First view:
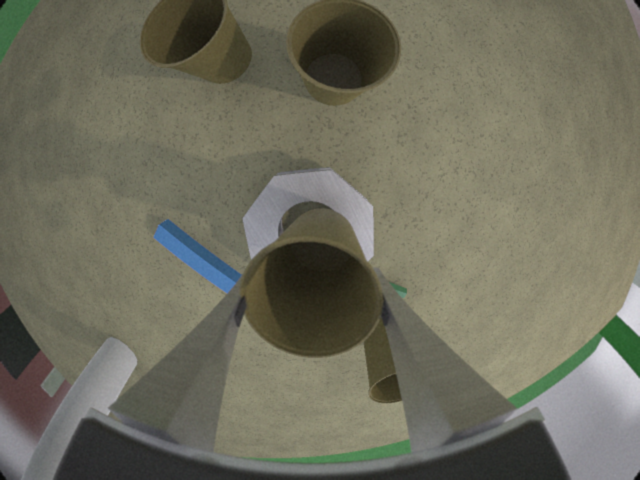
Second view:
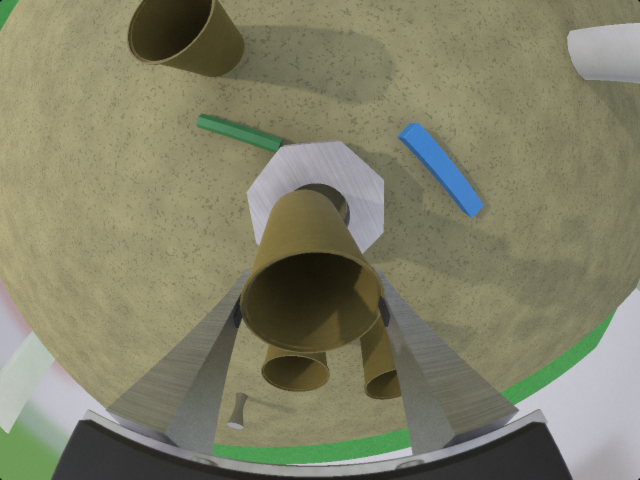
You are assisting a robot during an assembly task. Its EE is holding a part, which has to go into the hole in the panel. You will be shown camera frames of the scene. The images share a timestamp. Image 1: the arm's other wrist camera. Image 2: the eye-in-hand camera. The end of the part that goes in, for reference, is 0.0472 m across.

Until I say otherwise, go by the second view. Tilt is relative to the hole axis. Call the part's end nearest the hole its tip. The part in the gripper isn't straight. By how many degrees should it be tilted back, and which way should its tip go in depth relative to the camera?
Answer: 4°, tip away from the camera
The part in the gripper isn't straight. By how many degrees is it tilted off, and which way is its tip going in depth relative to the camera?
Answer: 4°, tip toward the camera
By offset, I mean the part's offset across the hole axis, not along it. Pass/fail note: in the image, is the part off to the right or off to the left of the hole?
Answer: Off to the left
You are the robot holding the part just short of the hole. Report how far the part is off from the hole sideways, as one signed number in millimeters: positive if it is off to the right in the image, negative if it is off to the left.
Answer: -8.3 mm
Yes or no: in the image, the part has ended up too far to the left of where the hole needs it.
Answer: Yes
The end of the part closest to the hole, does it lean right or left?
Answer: It leans left.
